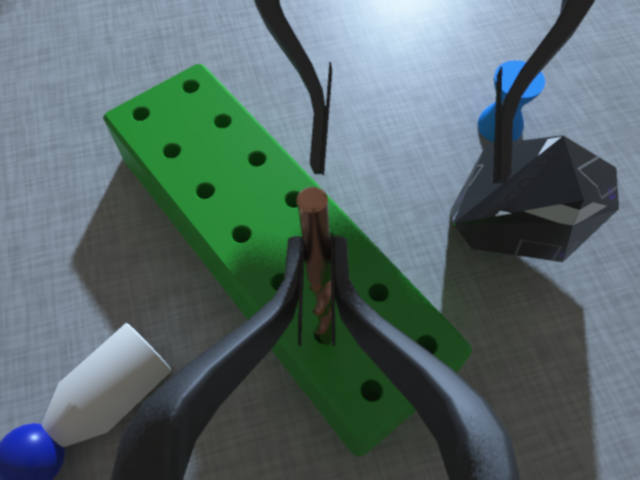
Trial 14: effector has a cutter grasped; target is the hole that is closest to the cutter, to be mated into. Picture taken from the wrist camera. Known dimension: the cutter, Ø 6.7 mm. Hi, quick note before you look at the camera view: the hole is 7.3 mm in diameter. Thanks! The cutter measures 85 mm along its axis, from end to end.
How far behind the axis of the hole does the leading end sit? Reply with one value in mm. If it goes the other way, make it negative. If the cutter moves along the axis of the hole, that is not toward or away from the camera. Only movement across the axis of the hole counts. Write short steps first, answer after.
Leading end at (324, 336), hole at (324, 333)
Gap along the axis ≈ 2.7 mm
Pushed straight in, it lands at (324, 339)
Its miss has a component of 6.3 px toward the viewer
Scale that way ≈ 2.75 px/mm
Offset = 6.3 / 2.75 = 2.3 mm
So: -2.3
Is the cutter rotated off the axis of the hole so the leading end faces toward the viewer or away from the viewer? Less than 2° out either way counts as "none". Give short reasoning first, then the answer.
If it were straight, the cutter would be seen about 19° from end-on
It's seen about 20° from end-on
Its back end leans 20 - 19 = 1° away from the viewer, so its leading end points toward the viewer
So: none
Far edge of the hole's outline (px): (324, 323)
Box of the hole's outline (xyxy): [313, 323, 334, 343]
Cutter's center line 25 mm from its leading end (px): (321, 308)
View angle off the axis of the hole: 20°
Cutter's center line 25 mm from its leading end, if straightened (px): (325, 309)
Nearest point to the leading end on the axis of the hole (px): (324, 330)
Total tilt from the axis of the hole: 2°
